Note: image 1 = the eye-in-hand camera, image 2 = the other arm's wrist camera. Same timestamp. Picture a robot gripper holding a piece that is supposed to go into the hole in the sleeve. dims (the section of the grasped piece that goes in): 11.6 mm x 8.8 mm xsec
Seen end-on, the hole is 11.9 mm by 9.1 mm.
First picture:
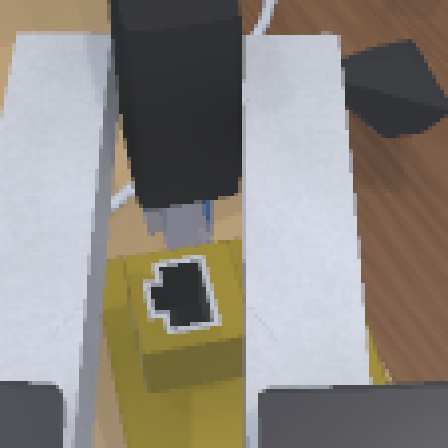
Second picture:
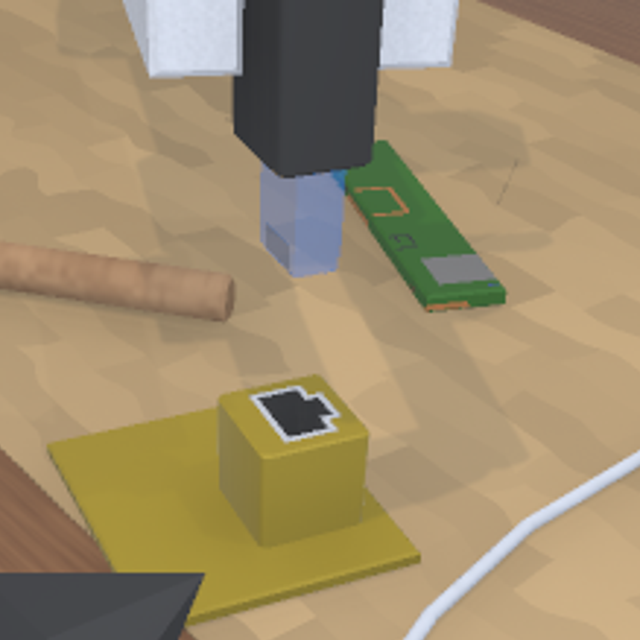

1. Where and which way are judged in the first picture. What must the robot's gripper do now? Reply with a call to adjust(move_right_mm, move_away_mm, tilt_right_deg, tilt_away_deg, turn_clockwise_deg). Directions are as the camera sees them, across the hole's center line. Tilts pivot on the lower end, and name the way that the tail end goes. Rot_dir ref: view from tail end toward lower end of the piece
adjust(-0.1, 0.1, 0, 0, 0)
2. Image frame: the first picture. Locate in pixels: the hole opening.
(185, 294)
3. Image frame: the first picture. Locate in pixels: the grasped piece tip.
(182, 214)
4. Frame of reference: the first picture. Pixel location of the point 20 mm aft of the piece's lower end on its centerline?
(178, 135)
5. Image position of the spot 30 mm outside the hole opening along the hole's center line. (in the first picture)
(180, 197)
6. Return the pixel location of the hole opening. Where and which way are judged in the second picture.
(292, 413)
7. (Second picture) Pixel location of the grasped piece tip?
(297, 257)
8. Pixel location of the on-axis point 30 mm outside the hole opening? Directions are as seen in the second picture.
(299, 226)
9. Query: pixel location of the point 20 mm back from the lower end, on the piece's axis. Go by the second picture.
(302, 110)
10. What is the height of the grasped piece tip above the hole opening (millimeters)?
25
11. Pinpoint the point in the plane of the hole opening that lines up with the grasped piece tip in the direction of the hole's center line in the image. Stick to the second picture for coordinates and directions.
(291, 412)
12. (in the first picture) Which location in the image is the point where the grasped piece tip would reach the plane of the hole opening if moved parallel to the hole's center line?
(186, 294)
